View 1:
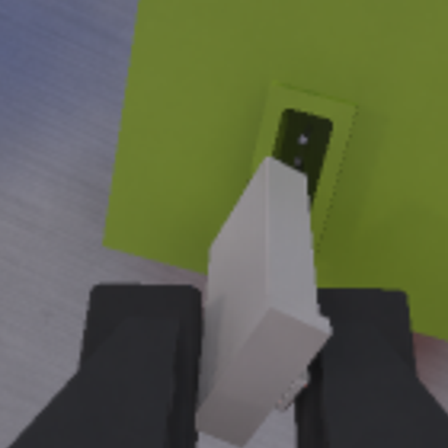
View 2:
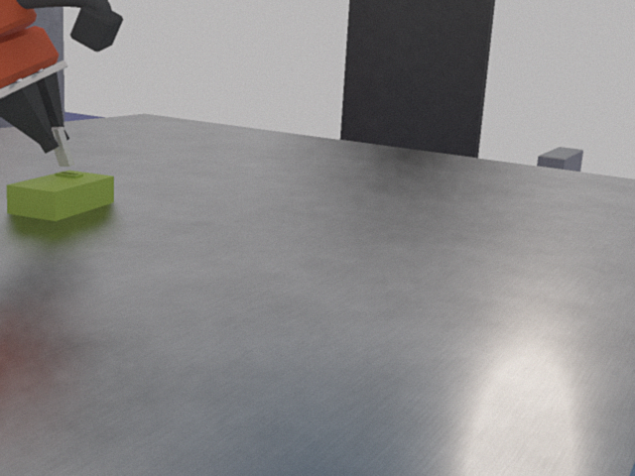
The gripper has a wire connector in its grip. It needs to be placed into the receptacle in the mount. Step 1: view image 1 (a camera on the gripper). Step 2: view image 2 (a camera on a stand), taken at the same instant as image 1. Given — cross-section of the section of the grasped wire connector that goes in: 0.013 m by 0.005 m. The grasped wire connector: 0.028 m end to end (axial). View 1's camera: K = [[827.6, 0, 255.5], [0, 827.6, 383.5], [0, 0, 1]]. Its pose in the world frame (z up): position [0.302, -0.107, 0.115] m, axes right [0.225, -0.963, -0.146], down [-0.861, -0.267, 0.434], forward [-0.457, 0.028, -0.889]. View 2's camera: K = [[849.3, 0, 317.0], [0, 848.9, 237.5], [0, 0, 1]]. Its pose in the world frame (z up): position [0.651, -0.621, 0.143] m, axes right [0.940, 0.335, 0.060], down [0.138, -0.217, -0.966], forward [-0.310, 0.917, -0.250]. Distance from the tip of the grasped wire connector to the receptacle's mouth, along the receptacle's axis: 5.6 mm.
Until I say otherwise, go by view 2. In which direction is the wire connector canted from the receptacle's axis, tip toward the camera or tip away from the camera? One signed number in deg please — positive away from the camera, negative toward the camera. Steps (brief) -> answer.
If it were straight, the wire connector would be seen about 80° from end-on
It's seen about 79° from end-on
Its rear end leans 80 - 79 = 1° toward the camera, so its tip points away from the camera
=> 1
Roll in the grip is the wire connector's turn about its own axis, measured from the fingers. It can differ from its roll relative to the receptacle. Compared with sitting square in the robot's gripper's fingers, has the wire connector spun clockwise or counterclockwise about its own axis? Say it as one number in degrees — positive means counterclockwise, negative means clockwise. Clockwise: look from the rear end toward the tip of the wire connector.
-28
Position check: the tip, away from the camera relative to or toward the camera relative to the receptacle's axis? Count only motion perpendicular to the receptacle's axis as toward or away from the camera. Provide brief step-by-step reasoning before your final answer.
View 2: tip at (66, 164), receptacle at (69, 173)
View 1: tip at (256, 213), receptacle at (293, 175)
Let g be the gap along the axis, d the offset away from view 2's camera, and s the offset to the right in view 2
s ≈ -1.5 mm
In view 2 it looks 6.3 mm out along the axis: 0.98 g + 0.19 d = 6.3
In view 1 it looks 5.3 mm out along the axis: 0.23 g + 0.73 d - 0.65 s = 5.3
Solving: g = 5.6 mm, d = 4.2 mm
=> Away
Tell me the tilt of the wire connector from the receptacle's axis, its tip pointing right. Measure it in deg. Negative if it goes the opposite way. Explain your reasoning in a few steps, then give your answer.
Tip at (66, 164)
20 mm back along its center line: (58, 138)
If it were straight, that would be at (66, 137)
The difference has a component of 8.3 px left
At about 1.44 px/mm, that's 8.3 / 1.44 = 5.8 mm
Its rear end leans asin(5.8 / 20) = 17° that way, so its tip points right
=> 17
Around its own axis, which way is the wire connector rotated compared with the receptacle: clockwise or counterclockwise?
Clockwise
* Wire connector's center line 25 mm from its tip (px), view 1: (255, 360)
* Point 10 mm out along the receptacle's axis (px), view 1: (282, 196)
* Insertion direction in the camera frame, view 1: [0.15, -0.43, 0.89]
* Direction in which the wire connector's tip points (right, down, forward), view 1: [0.00, -0.65, 0.76]
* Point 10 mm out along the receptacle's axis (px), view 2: (68, 159)
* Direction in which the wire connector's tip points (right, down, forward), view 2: [0.21, 0.91, 0.35]
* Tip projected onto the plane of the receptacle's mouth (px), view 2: (66, 172)
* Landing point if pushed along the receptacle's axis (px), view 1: (263, 201)
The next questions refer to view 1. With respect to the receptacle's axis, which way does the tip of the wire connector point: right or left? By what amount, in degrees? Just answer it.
Left, 8 deg
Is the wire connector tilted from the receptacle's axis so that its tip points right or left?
Left
